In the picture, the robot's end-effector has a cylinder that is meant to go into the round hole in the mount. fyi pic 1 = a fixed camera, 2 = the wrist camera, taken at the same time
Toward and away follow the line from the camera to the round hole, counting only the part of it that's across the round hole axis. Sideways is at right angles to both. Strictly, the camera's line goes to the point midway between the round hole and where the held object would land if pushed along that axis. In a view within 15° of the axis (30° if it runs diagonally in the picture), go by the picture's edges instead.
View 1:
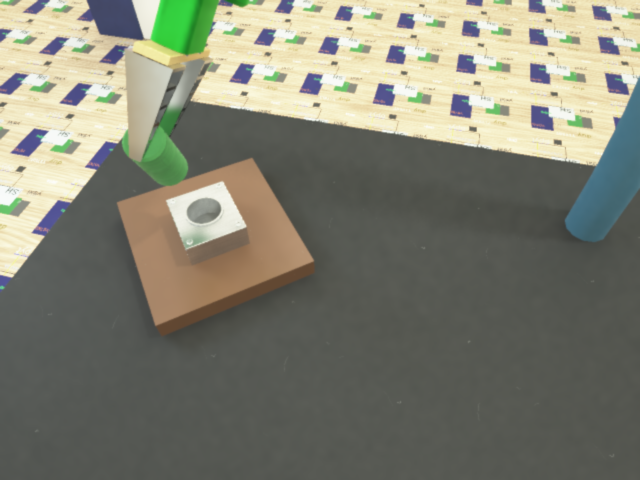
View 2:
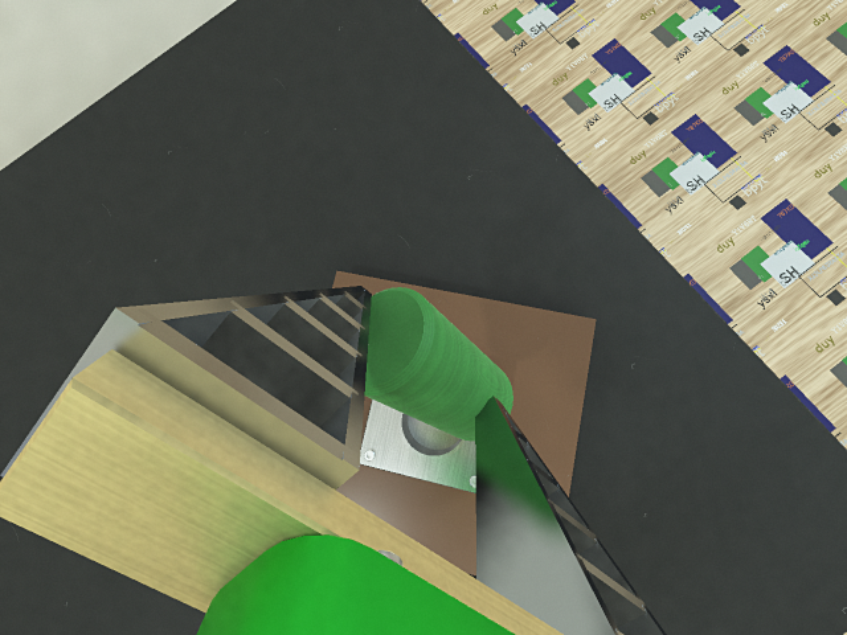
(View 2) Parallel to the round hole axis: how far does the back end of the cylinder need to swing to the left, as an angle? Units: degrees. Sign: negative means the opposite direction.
-23
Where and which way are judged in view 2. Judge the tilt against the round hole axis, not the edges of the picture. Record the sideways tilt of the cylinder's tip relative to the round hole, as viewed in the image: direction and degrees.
Right, 23°
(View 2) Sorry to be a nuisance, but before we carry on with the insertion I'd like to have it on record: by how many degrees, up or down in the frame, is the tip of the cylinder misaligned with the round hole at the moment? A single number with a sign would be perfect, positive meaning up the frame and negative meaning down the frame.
-16°
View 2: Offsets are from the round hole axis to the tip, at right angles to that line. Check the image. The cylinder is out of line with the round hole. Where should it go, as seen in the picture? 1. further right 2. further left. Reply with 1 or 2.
2
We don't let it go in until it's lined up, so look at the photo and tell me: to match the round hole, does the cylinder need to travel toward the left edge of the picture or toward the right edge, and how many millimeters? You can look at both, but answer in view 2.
Toward the left edge, 20.1 mm
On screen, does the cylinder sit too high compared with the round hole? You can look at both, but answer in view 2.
Yes
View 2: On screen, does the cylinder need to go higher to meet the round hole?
No
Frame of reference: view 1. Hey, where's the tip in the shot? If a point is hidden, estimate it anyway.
(169, 168)
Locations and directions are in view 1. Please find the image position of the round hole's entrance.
(203, 210)
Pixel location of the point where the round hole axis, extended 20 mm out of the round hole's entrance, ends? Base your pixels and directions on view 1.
(199, 195)
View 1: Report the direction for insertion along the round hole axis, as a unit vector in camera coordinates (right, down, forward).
[0.01, 0.61, 0.79]
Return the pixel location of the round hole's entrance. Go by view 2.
(433, 422)
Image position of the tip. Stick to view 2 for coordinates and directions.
(475, 400)
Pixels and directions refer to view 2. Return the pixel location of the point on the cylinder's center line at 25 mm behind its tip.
(447, 381)
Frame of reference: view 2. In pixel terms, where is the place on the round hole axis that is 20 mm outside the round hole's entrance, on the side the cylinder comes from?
(429, 425)
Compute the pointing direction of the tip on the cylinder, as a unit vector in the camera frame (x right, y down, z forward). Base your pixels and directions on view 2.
[0.48, 0.41, 0.77]
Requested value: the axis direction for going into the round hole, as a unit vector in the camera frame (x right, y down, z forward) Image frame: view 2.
[0.10, 0.18, 0.98]
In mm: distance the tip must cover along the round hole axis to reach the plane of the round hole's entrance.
43.6 mm
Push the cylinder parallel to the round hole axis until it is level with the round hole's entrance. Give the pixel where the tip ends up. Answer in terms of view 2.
(474, 398)
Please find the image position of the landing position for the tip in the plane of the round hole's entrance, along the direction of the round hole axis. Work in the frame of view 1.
(182, 203)
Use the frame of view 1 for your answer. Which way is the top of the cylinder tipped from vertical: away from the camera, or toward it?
toward
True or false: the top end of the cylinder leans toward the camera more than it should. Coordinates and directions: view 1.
True
